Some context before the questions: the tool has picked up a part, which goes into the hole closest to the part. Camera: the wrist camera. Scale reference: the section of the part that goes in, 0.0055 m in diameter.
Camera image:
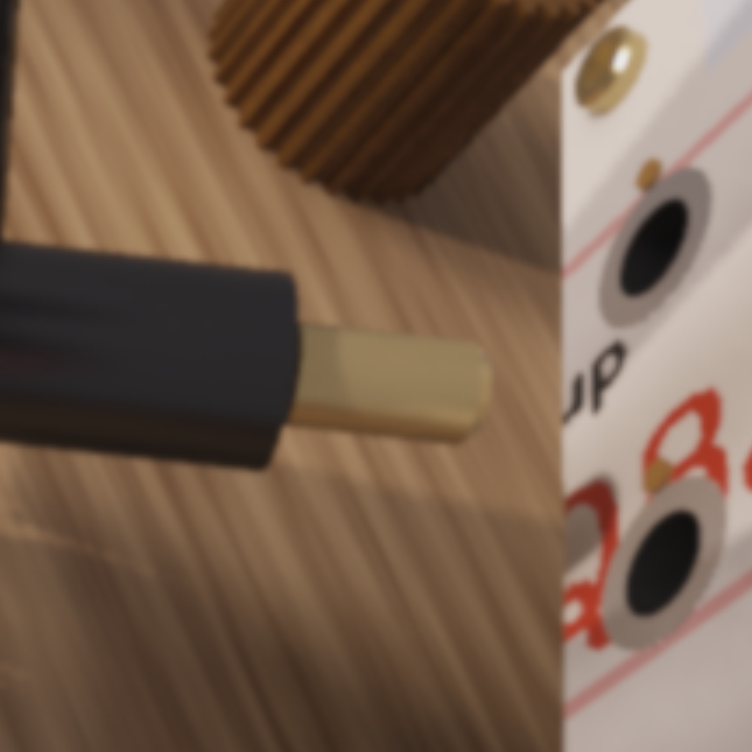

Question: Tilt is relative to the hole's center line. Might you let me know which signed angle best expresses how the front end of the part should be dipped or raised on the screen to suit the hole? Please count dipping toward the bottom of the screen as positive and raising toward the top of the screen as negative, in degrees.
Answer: +17°
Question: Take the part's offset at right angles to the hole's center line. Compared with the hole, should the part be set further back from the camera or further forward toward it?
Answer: Further forward
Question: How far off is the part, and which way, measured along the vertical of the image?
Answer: 4.2 mm toward the top
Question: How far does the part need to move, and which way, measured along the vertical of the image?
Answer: 4.2 mm toward the bottom
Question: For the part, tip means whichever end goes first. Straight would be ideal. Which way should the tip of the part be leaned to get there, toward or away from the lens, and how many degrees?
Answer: Away from the lens, 9°
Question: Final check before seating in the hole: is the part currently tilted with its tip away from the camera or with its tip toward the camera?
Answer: It is tilted with its tip 9° toward the camera.
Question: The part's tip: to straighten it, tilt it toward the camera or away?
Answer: Away, by 9°.
